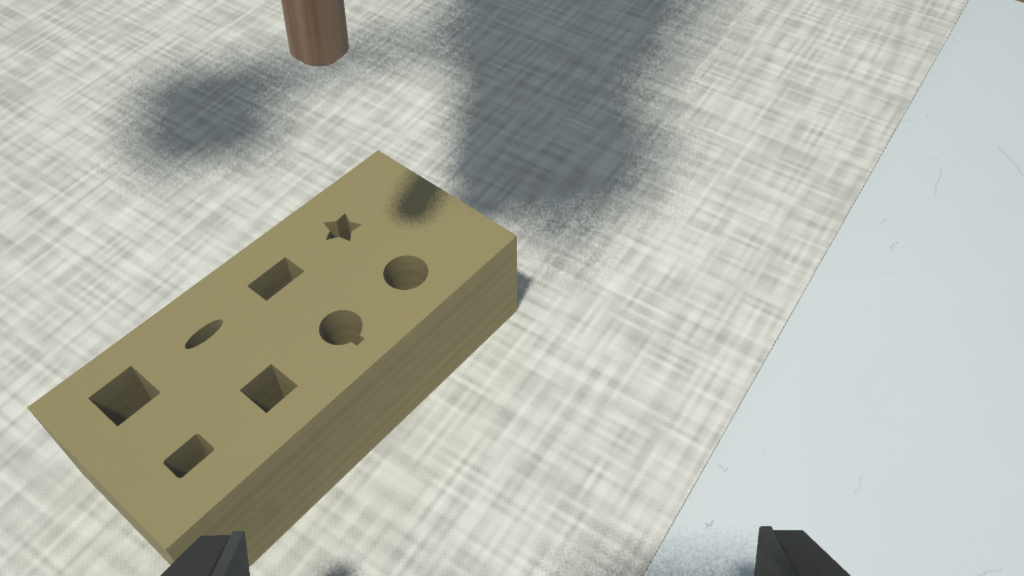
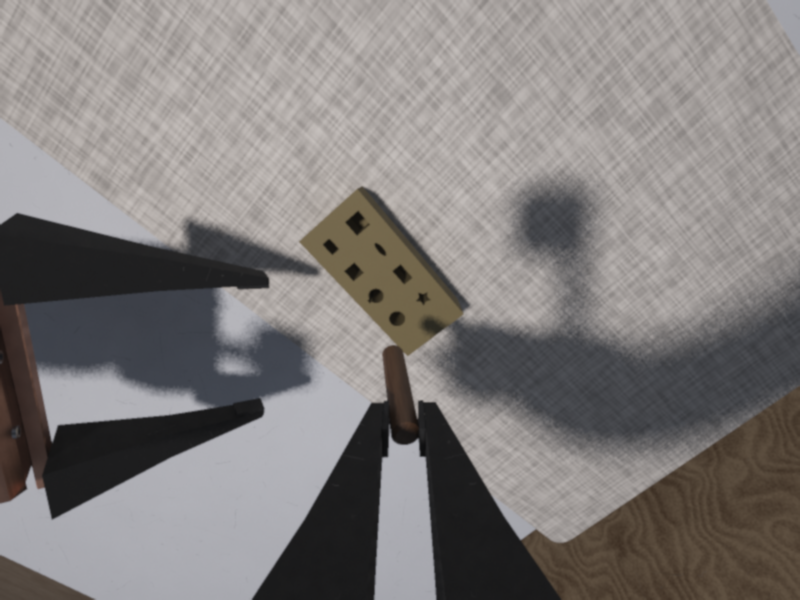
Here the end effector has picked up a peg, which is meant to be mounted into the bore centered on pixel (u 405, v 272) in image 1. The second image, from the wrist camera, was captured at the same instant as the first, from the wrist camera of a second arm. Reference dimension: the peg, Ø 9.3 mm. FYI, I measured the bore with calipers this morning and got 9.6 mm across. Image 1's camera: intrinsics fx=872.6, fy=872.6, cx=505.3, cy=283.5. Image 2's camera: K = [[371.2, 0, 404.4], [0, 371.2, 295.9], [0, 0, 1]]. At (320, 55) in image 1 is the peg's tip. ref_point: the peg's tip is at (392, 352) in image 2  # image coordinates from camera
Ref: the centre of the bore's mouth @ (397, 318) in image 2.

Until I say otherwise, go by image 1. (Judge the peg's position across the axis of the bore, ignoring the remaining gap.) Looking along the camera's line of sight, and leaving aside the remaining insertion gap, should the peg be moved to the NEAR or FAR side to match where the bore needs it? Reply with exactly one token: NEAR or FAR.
FAR
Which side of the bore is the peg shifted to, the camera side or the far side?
The camera side, 1 mm.
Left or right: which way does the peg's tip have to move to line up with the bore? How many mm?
Right, 8 mm
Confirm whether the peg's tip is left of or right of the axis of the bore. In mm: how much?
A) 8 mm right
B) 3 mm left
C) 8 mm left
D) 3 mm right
C
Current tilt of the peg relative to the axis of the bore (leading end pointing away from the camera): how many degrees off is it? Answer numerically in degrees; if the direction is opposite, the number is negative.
-6
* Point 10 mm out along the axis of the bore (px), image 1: (401, 240)
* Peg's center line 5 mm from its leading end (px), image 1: (316, 26)
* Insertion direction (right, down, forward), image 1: [0.01, 0.63, 0.78]
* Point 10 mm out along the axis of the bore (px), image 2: (397, 325)
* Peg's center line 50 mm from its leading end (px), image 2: (405, 435)
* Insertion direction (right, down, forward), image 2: [-0.01, -0.34, 0.94]
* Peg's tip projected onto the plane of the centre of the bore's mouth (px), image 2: (394, 305)
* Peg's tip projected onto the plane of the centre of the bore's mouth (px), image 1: (367, 282)
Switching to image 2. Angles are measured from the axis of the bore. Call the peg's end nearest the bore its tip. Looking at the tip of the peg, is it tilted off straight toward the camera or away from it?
Toward
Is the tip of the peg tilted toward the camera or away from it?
toward
